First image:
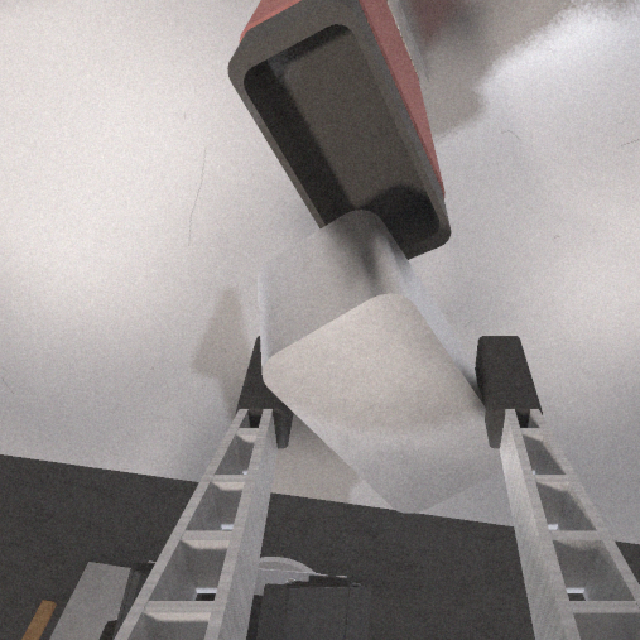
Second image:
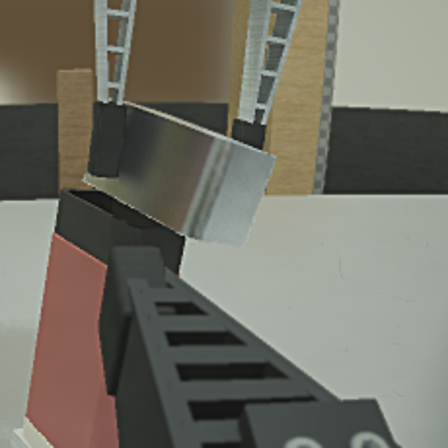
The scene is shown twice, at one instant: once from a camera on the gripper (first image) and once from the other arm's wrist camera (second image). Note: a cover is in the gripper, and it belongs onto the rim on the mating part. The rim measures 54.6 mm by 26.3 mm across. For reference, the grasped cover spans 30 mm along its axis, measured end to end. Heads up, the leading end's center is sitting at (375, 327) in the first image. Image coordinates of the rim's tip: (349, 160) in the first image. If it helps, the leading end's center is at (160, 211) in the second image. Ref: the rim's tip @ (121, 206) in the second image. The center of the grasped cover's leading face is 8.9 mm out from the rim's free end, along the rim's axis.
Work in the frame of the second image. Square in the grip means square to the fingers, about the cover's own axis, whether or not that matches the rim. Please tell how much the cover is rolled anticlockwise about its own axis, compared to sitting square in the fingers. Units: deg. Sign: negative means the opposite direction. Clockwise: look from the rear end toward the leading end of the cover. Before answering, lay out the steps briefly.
Across its leading end, its midline runs from (108, 183) to (222, 244)
Square in the fingers, that would run from (142, 192) to (183, 235)
So it's rolled about 29° anticlockwise
Answer: 29
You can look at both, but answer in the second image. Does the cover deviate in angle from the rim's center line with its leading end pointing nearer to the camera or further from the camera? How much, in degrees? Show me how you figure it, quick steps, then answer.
If it were straight, the cover would be seen about 77° from end-on
It's seen about 81° from end-on
Its rear end leans 81 - 77 = 4° further from the camera, so its leading end points nearer to the camera
Answer: 4 degrees nearer
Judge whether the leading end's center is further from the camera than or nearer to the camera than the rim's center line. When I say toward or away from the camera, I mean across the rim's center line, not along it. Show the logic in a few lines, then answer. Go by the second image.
The second image: leading end at (160, 211), rim at (121, 206)
The first image: leading end at (375, 327), rim at (349, 160)
Let g be the gap along the axis, d the offset away from the second image's camera, and s the offset to the right in the second image
s ≈ 14.0 mm
In the second image it looks 0.8 mm out along the axis: 0.97 g + 0.23 d - 0.01 s = 0.8
In the first image it looks 37.1 mm out along the axis: 0.4 g - 0.9 d + 0.17 s = 37.1
Solving: g = 9.2 mm, d = -34.5 mm
Answer: nearer
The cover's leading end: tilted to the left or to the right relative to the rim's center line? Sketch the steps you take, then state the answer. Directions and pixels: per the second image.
Leading end at (160, 211)
30 mm back along its center line: (189, 126)
If it were straight, that would be at (177, 123)
The difference has a component of 13.5 px to the right
At about 3.06 px/mm, that's 13.5 / 3.06 = 4.4 mm
Its rear end leans asin(4.4 / 30) = 8° that way, so its leading end points to the left
Answer: left
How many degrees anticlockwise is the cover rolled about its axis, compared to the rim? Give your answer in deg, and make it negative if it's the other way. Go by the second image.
4
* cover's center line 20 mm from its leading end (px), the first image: (392, 385)
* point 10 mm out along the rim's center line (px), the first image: (349, 181)
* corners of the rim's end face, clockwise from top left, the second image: (56, 188), (109, 188), (192, 228), (136, 229)
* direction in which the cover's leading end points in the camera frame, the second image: [-0.30, 0.92, 0.26]
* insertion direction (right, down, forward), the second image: [-0.15, 0.94, 0.30]
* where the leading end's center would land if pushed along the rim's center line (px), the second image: (155, 236)
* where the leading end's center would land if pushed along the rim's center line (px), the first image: (374, 304)
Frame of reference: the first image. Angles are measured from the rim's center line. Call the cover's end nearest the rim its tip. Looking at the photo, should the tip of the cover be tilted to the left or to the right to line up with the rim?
To the right.
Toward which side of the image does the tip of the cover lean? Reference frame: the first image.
Left
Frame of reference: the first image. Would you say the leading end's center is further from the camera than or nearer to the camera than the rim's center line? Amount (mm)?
36.9 mm further
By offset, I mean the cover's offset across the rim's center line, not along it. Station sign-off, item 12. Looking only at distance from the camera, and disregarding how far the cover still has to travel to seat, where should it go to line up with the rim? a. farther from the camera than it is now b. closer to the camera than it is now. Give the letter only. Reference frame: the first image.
b
